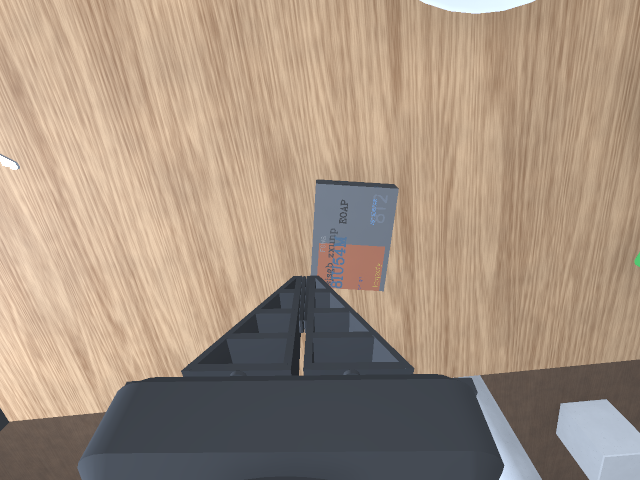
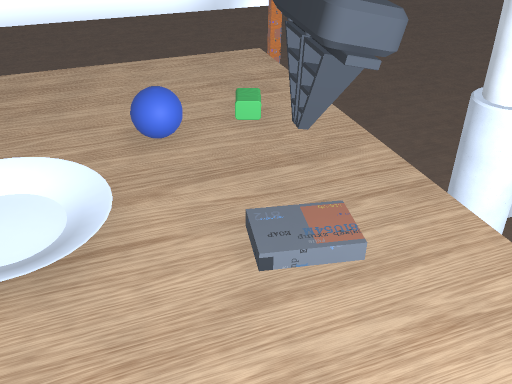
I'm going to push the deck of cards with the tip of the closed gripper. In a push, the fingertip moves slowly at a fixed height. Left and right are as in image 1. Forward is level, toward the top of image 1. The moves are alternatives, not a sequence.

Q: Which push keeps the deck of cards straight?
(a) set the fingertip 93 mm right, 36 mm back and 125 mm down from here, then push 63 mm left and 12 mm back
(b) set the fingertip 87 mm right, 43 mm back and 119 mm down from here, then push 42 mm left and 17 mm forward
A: (b)

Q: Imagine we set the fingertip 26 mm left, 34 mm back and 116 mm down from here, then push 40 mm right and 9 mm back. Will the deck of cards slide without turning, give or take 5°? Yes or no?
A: No

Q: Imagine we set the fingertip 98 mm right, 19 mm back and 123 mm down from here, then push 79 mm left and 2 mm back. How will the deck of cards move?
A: It slides along with almost no turn.

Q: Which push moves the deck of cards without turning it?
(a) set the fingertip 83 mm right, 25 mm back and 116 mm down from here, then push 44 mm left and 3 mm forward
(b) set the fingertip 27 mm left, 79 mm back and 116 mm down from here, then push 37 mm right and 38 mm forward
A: (a)

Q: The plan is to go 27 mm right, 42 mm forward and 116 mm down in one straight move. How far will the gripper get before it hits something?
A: All the way

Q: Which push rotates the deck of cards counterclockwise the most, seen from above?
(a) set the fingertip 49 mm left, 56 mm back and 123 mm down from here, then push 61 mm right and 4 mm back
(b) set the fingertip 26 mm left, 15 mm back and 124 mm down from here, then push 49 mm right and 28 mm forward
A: (a)

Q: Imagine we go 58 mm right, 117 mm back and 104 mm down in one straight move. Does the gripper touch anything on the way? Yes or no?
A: No

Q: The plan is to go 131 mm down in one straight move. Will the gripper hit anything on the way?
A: Yes

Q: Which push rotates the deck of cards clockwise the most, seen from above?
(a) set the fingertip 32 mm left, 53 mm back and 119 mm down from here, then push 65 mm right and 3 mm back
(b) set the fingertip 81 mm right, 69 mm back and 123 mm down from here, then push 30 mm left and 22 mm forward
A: (b)

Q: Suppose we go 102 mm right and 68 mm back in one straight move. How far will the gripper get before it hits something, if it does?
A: All the way
